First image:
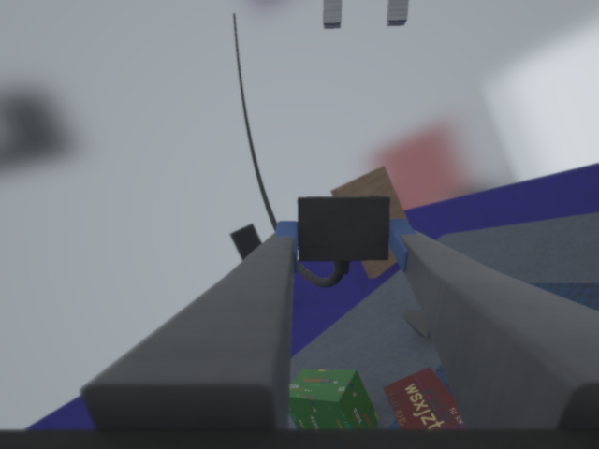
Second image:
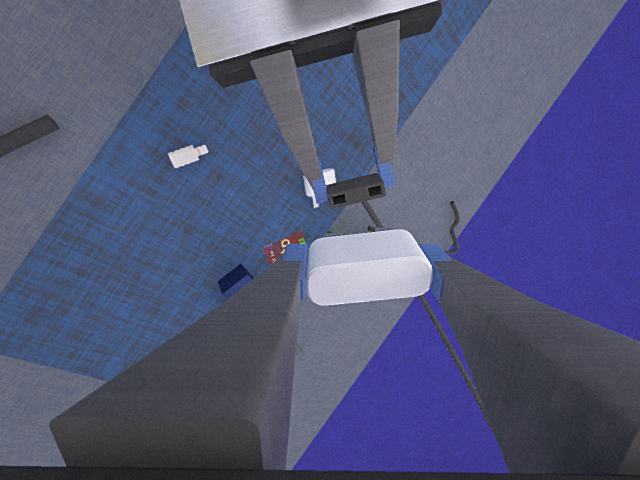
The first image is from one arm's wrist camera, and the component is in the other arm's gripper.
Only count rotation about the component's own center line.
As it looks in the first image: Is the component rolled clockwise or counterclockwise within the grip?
clockwise
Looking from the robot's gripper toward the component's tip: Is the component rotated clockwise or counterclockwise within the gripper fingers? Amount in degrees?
counterclockwise, 7°
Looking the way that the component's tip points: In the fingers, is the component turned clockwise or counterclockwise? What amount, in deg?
counterclockwise, 7°
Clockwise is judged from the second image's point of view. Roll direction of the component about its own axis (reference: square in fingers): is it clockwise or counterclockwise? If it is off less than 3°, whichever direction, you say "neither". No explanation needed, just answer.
counterclockwise
